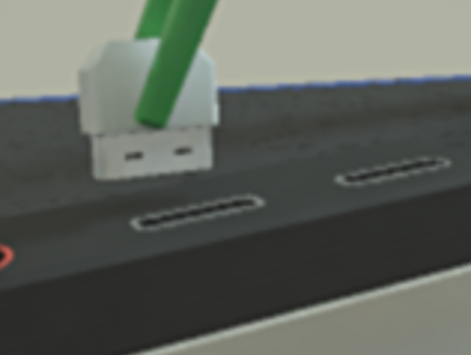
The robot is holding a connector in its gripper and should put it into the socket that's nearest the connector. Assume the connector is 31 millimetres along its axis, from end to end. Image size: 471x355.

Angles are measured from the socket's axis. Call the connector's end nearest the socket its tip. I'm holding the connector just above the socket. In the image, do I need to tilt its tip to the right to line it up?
Yes
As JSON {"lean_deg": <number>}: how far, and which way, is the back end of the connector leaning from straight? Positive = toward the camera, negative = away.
{"lean_deg": -9}
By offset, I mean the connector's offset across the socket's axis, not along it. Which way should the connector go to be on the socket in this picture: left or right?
right
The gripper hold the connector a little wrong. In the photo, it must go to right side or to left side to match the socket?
Right side
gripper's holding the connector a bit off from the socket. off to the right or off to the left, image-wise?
to the left
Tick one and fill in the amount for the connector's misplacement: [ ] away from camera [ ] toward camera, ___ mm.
Away from camera, 8.7 mm
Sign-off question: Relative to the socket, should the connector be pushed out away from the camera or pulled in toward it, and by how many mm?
In toward the camera, 8.7 mm
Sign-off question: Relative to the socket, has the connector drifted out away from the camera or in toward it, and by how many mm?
Out away from the camera, 8.7 mm
